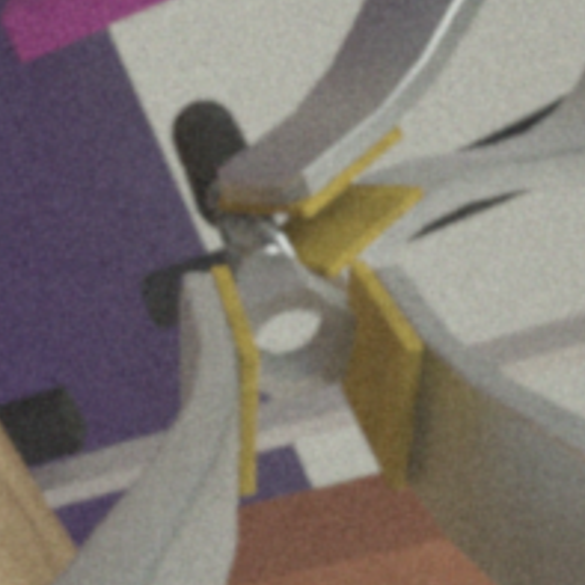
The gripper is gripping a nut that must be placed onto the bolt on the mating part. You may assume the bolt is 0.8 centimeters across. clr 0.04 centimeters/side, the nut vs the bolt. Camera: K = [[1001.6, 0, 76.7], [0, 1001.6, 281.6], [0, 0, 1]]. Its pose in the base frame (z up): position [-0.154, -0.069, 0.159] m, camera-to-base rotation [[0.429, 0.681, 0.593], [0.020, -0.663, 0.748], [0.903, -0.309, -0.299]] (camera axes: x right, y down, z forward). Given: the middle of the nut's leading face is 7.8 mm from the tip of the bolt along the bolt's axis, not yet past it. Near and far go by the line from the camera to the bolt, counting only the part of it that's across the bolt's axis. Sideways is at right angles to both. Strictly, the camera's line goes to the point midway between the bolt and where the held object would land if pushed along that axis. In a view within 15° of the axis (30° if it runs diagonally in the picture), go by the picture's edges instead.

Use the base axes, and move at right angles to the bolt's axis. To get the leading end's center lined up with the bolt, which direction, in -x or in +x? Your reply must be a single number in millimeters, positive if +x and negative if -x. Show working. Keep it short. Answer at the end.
Move right ≈ 0.6 mm, along [0.01, 0.16, 0.99]
Move away from the camera ≈ -1.5 mm, along [0.97, -0.25, 0.03]
x: 0.6 × 0.01 + -1.5 × 0.97 = -1.4 mm
Answer: -1.4

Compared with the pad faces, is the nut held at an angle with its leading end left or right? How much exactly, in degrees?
0 degrees

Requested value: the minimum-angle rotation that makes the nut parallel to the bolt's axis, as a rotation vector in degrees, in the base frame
[0, 0, 0]

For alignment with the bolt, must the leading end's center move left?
No

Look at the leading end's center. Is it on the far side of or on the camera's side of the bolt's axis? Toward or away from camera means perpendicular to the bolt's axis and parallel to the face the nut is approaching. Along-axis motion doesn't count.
Far side

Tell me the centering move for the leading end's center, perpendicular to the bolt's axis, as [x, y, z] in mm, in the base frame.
[-1.4, 0.5, 0.6]

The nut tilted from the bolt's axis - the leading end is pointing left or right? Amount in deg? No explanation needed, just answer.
0 degrees

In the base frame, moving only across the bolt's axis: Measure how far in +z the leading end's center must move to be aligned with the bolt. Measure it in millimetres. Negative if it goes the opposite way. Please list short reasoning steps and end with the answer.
Move right ≈ 0.6 mm, along [0.01, 0.16, 0.99]
Move away from the camera ≈ -1.5 mm, along [0.97, -0.25, 0.03]
z: 0.6 × 0.99 + -1.5 × 0.03 = 0.5 mm
Answer: 0.5

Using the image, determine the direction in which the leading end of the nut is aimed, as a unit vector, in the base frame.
[0.25, 0.96, -0.15]

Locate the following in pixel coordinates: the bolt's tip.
(269, 277)

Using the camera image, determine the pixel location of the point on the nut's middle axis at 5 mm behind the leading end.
(290, 338)

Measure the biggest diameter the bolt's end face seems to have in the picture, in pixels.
64

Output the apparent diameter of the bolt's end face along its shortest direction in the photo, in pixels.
56

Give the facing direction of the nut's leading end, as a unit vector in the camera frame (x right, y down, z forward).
[-0.01, -0.42, 0.91]

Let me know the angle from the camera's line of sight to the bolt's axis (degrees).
27

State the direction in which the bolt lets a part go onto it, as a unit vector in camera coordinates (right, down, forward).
[-0.01, -0.42, 0.91]

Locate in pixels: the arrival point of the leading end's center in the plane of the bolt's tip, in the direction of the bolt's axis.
(269, 289)

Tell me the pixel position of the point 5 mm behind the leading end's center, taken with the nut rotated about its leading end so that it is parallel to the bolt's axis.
(290, 338)
